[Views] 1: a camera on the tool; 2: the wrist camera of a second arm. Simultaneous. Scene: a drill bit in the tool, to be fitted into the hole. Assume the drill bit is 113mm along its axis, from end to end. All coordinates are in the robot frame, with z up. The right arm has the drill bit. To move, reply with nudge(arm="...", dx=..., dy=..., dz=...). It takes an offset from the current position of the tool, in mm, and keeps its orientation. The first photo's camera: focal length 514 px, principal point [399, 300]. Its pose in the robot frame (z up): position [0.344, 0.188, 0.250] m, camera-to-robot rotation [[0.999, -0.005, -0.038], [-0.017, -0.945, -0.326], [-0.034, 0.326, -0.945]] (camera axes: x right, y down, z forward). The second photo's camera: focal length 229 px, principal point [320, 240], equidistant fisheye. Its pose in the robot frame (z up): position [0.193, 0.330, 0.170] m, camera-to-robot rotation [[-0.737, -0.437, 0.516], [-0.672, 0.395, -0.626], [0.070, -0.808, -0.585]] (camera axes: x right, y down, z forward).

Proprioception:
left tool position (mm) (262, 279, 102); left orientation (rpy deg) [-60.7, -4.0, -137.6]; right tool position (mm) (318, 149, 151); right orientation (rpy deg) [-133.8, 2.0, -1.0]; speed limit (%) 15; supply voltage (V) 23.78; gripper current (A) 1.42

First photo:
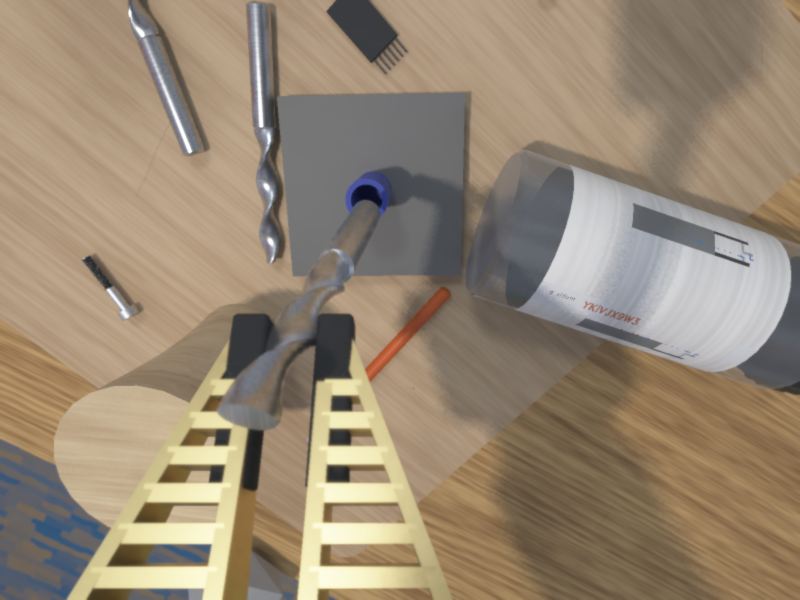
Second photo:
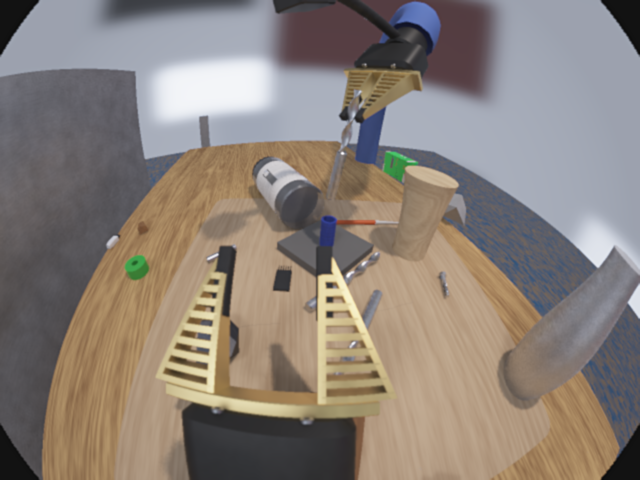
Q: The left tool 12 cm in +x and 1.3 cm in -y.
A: nudge(arm="left", dx=120, dy=-13, dz=0)
